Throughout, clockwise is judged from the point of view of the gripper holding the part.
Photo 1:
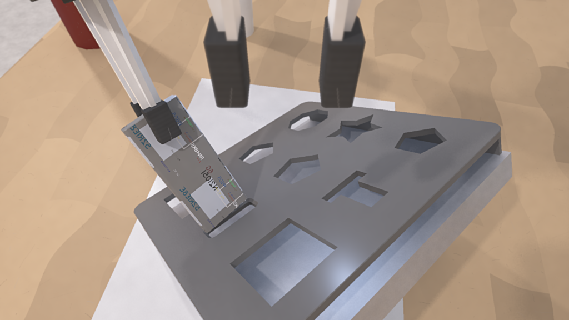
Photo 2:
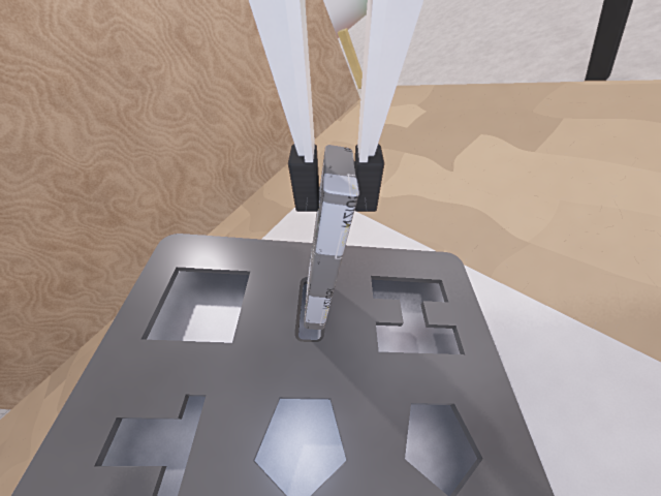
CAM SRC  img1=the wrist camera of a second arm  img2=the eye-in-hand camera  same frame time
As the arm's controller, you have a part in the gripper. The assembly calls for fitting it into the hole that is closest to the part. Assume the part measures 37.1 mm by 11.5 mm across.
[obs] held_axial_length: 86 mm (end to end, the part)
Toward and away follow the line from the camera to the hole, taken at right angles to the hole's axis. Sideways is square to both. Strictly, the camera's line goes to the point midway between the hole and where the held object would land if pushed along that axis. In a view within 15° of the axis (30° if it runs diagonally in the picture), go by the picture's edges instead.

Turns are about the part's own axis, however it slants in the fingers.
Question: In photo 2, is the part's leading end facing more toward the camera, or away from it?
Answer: Away
